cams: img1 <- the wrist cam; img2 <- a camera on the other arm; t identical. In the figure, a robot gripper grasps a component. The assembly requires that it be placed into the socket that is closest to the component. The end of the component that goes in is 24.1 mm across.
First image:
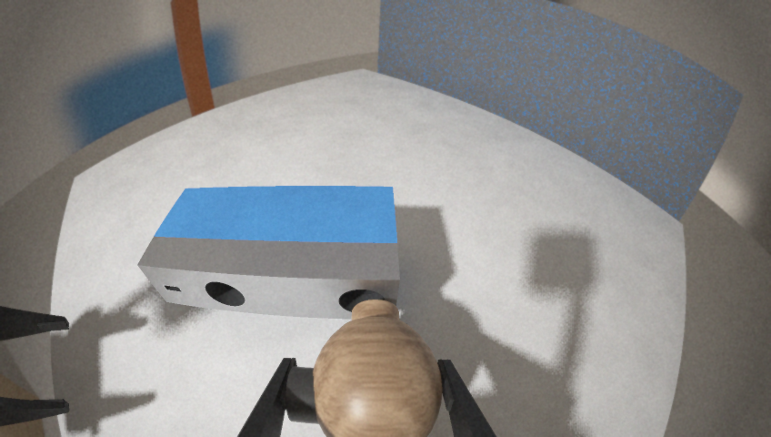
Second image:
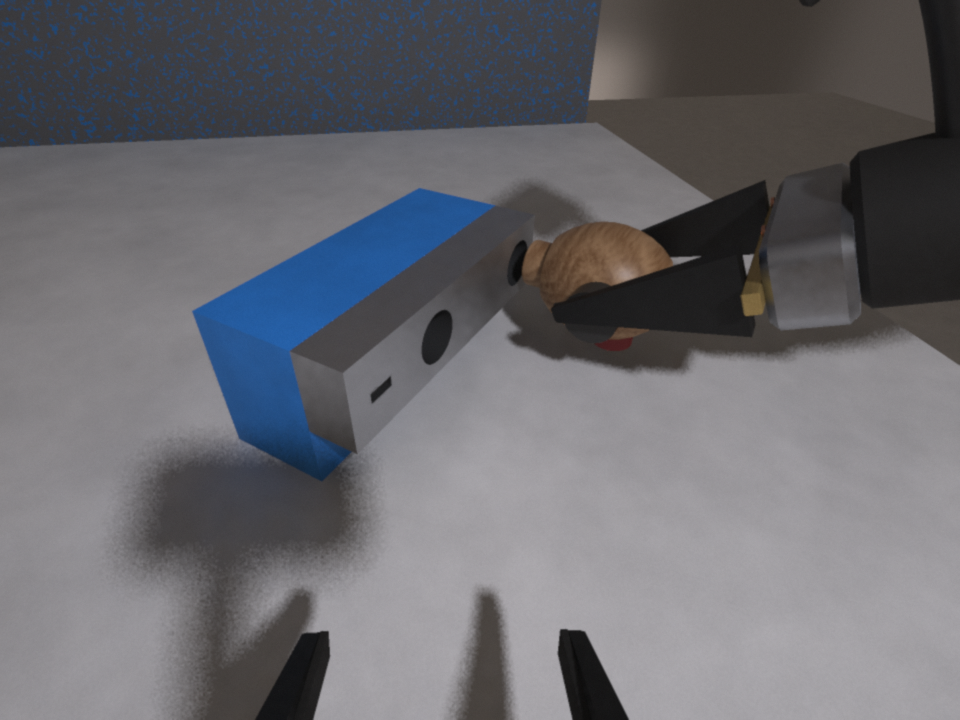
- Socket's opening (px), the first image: (362, 302)
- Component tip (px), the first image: (375, 311)
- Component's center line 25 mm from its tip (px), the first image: (375, 356)
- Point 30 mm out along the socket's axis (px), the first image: (361, 356)
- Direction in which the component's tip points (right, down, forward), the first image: [-0.03, -0.69, 0.73]
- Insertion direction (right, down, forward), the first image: [-0.03, -0.69, 0.73]
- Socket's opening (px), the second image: (517, 263)
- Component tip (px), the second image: (531, 261)
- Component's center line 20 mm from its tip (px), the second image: (566, 271)
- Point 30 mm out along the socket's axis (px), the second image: (571, 277)
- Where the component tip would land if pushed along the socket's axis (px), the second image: (523, 259)
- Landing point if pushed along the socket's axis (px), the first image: (375, 303)
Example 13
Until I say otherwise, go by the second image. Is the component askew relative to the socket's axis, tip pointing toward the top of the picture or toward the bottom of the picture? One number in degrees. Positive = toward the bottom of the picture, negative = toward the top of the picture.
0
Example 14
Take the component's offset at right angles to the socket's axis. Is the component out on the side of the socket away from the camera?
Yes
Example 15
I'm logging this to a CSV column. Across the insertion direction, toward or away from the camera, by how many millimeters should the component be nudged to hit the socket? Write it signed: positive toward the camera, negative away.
6.4
